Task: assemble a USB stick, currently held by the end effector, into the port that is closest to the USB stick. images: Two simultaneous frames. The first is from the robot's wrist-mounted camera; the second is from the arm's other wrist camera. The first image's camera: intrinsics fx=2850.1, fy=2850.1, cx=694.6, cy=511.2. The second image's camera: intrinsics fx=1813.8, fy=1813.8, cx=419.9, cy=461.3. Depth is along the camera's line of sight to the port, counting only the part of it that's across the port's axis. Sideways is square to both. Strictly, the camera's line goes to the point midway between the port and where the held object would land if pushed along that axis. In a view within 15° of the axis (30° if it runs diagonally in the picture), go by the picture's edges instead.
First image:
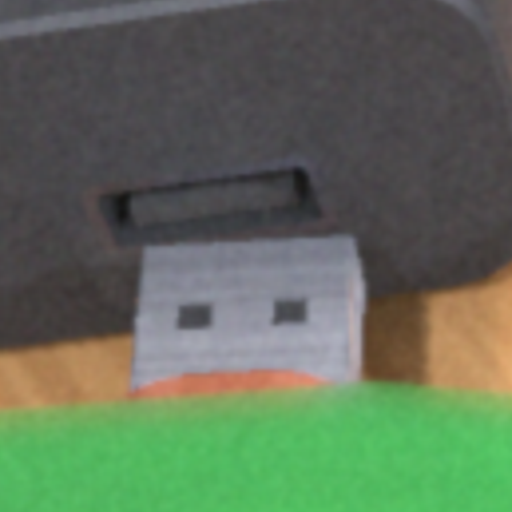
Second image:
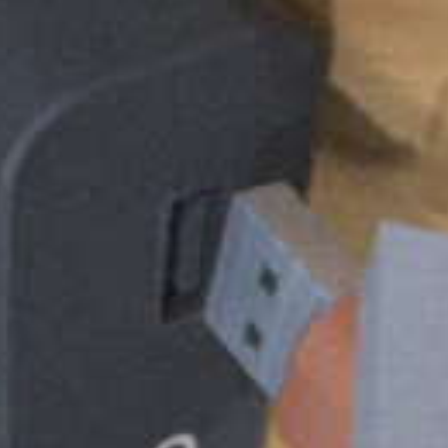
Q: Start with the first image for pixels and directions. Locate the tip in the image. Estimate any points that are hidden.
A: x=254, y=265

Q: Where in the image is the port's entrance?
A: x=210, y=207

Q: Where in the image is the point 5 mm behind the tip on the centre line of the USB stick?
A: x=249, y=331

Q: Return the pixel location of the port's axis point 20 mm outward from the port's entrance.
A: x=199, y=491

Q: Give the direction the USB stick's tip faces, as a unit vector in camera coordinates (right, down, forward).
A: [-0.04, -0.79, 0.61]

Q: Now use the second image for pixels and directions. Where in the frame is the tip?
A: x=241, y=250

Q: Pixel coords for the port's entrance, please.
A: x=191, y=255

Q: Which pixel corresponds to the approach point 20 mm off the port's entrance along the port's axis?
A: x=363, y=430

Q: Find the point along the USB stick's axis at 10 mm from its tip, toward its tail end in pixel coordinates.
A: x=321, y=340

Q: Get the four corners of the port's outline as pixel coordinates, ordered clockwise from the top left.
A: x=170, y=202, x=225, y=180, x=210, y=303, x=159, y=326

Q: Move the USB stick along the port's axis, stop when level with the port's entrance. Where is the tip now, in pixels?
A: x=215, y=224

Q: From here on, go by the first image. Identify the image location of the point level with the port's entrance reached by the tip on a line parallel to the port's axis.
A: x=255, y=223

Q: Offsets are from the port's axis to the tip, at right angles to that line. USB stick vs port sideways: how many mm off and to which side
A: 2.6 mm, right

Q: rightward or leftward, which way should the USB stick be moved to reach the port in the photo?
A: leftward

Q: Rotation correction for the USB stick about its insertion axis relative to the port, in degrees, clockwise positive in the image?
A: -6

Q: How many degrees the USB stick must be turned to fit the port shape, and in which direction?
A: 6° counterclockwise

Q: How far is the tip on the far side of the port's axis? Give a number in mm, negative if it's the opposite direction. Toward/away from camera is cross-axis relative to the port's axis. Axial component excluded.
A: 1.2

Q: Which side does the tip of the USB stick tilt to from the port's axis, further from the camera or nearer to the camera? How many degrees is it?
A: Further, 2°

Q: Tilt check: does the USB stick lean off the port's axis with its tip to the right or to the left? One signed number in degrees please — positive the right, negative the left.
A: 2

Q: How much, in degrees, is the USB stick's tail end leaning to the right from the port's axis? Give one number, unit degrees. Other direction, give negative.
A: -2

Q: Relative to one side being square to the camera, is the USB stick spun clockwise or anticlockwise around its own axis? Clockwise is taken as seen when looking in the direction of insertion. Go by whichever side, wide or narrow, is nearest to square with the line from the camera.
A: Anticlockwise

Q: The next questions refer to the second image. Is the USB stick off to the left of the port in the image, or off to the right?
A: It's off to the right.

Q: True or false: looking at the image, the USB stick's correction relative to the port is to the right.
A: False
